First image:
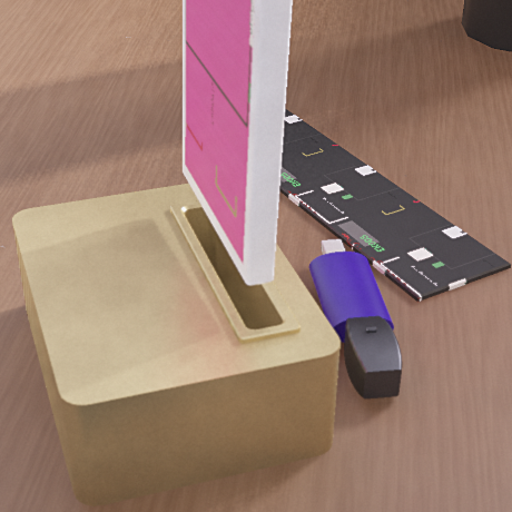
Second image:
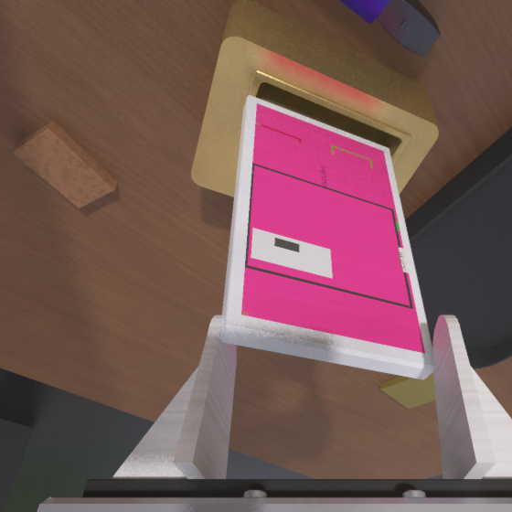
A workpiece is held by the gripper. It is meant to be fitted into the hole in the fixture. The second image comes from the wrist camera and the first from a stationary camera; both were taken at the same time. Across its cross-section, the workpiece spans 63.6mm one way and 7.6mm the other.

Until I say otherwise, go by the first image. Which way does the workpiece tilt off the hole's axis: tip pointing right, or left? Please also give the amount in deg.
2° left
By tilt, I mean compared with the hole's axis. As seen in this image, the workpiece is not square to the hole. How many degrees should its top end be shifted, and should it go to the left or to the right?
2 degrees, to the left
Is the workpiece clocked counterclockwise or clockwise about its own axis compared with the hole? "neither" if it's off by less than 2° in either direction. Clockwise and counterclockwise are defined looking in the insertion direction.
neither
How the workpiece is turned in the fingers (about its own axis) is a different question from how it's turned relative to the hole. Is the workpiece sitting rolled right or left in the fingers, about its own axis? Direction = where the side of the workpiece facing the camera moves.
Left
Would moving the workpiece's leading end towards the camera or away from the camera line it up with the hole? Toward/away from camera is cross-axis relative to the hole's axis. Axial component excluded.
Towards
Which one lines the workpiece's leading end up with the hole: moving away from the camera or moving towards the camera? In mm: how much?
5 mm towards
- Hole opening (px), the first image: (229, 260)
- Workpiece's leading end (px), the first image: (224, 224)
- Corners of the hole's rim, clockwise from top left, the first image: (181, 207), (213, 202), (286, 321), (248, 329)
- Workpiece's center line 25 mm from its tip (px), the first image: (226, 146)
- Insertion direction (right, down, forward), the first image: [0.01, 0.80, 0.60]
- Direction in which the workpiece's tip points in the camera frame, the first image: [-0.02, 0.78, 0.62]
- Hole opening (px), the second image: (331, 123)
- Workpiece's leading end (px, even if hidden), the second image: (319, 129)
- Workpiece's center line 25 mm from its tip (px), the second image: (322, 165)
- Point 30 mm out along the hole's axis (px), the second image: (332, 165)
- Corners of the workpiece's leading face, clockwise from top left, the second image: (249, 96), (386, 148), (380, 158), (246, 108)
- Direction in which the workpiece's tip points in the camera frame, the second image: [-0.06, -0.81, 0.59]
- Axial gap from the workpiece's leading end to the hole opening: 9 mm
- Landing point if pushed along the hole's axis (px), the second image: (319, 118)
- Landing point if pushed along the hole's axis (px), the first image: (224, 250)
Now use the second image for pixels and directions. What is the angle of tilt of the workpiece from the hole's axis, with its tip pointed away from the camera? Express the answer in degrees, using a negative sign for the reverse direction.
1
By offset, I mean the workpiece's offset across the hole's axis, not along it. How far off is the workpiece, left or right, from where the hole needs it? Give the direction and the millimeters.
5 mm left
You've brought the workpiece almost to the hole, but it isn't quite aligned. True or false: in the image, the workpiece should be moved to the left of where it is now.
False
